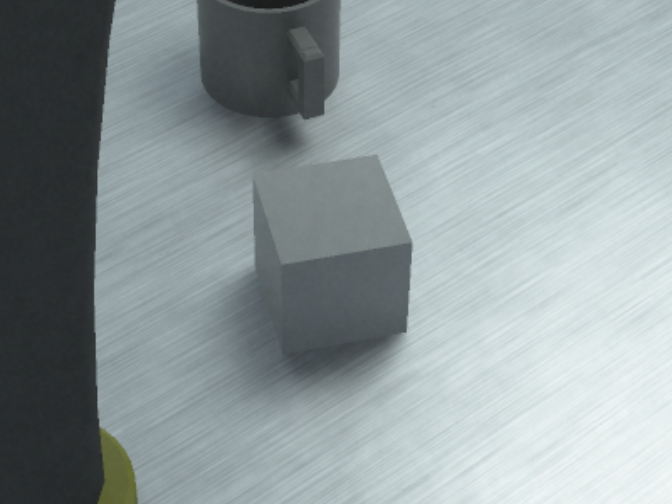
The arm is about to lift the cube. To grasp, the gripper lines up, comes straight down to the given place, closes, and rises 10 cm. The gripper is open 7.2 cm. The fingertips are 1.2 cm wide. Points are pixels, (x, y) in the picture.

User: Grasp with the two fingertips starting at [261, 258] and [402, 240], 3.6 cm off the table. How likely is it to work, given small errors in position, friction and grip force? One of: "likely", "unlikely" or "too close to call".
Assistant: likely
